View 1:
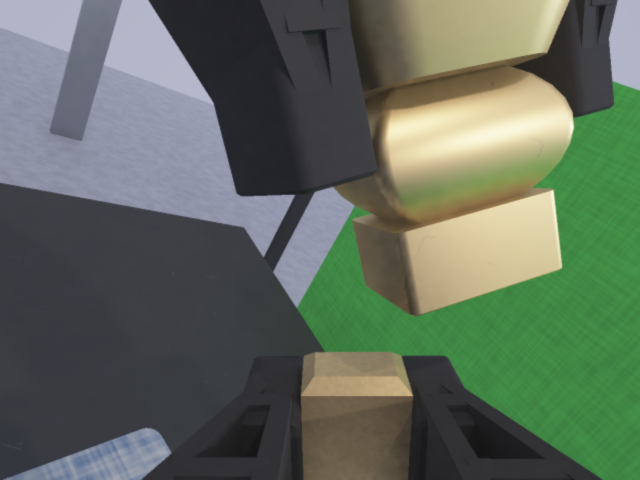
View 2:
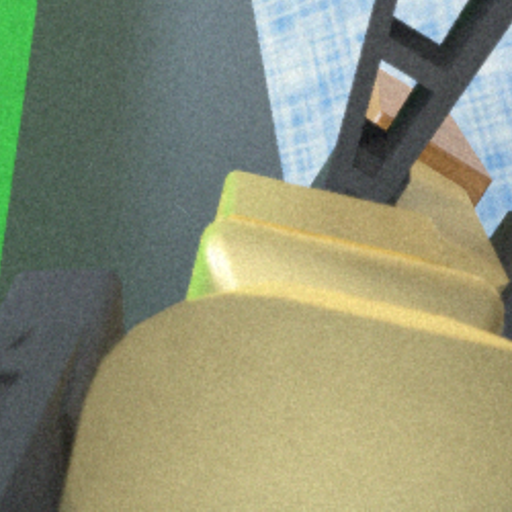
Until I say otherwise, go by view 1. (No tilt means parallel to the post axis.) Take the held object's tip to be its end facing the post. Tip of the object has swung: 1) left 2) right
2

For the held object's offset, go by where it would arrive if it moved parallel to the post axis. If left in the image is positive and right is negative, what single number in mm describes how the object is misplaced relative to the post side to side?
-15 mm

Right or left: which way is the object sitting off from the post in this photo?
right

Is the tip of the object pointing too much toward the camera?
Yes

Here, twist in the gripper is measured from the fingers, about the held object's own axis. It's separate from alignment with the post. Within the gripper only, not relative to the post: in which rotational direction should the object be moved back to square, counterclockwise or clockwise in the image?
Counterclockwise

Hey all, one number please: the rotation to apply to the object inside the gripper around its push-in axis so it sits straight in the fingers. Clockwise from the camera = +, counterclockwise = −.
-15.5°

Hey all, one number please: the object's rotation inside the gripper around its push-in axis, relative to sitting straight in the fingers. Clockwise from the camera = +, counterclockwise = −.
15.5°

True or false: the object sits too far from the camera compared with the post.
True

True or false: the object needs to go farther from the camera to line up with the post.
False

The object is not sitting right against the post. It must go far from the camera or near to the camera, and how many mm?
Near to the camera, by 5 mm.

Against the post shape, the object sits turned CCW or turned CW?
CCW

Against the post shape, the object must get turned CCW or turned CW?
CW

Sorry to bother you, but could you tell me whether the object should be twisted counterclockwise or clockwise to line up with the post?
Clockwise
